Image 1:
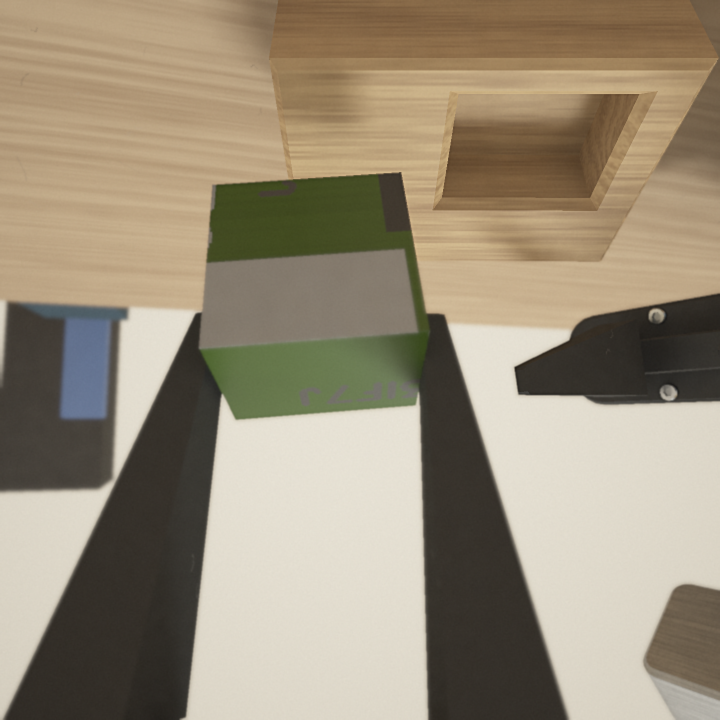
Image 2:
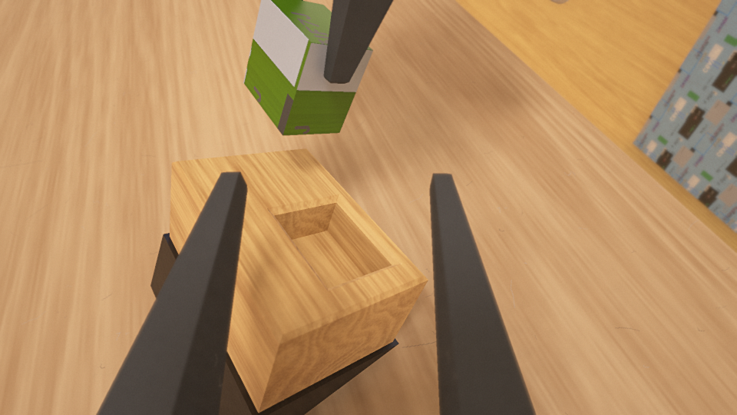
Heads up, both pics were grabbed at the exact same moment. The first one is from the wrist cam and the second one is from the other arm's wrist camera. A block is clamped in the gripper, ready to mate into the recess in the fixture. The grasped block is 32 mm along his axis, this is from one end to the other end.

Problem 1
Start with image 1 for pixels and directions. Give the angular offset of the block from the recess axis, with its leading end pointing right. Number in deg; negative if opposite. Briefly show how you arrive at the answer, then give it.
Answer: Leading end at (313, 228)
30 mm back along its center line: (320, 371)
If it were straight, that would be at (302, 375)
The difference has a component of 19.3 px right
At about 6.34 px/mm, that's 19.3 / 6.34 = 3.0 mm
Its tail end leans asin(3.0 / 30) = 6° that way, so its leading end points left
Answer: -6
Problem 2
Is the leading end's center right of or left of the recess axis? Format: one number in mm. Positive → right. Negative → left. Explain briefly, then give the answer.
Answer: Leading end at (313, 228), recess at (531, 157)
Gap along the axis ≈ 22.5 mm
Pushed straight in, it lands at (319, 144)
Its miss has a component of 211.3 px left
Scale that way ≈ 4.98 px/mm
Offset = 211.3 / 4.98 = 42.4 mm
Answer: -42.4
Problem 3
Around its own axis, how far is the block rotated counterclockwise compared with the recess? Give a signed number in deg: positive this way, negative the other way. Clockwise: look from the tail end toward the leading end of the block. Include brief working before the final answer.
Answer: Across its leading end, its midline runs from (227, 234) to (397, 222)
Matched to the recess, that would run from (227, 234) to (397, 222)
So it's rolled about 0°
Answer: 0
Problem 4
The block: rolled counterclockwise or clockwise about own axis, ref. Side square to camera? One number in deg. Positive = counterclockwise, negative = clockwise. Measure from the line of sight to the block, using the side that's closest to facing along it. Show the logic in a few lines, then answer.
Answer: Across its leading end, its midline runs from (227, 234) to (397, 222)
Square to the camera, that would run from (227, 231) to (397, 225)
So it's rolled about 3° counterclockwise
Answer: 3
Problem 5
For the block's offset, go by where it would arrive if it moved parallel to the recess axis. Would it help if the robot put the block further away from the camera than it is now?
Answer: Yes
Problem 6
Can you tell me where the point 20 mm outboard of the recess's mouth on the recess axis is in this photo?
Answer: (546, 231)
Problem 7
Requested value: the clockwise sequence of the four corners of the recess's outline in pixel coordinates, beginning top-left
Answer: (459, 100), (642, 100), (591, 204), (442, 203)
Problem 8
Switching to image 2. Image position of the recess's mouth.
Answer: (334, 235)
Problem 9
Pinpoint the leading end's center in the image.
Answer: (291, 108)
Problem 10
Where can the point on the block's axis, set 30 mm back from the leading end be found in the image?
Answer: (316, 26)
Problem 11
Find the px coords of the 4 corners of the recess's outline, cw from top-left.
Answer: (275, 210), (337, 198), (394, 260), (329, 284)
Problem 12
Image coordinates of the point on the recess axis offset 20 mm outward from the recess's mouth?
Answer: (351, 187)
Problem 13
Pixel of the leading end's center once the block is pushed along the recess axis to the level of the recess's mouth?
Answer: (280, 160)
